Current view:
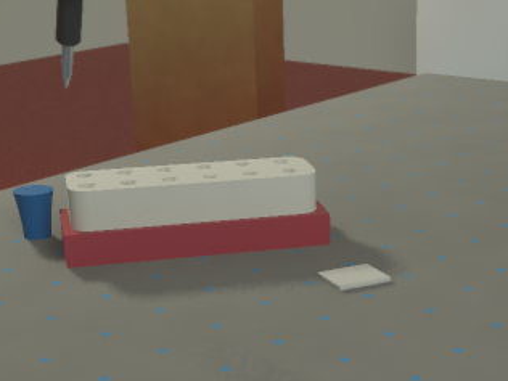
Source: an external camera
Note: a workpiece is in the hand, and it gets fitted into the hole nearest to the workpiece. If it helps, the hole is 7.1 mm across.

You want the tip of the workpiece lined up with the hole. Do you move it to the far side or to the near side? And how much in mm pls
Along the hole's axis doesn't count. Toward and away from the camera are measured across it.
Can't tell exactly from this view: somewhere between 11 mm to the near side and 4 mm to the far side. I'd look again from closer, or from another side.

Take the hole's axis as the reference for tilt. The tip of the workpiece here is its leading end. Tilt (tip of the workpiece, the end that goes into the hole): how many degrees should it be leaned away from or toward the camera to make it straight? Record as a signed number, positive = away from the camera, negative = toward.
-18°

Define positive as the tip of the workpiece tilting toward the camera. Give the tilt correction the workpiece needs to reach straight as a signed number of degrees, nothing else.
18

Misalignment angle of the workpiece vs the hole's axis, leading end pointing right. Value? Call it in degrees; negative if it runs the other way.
-7

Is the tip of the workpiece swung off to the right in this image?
No.
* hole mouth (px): [87, 185]
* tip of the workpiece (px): [65, 87]
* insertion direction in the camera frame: [0.01, 0.94, 0.35]
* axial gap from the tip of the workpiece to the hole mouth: 54 mm
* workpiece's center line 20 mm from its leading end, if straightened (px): [62, 50]
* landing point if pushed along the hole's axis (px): [74, 184]
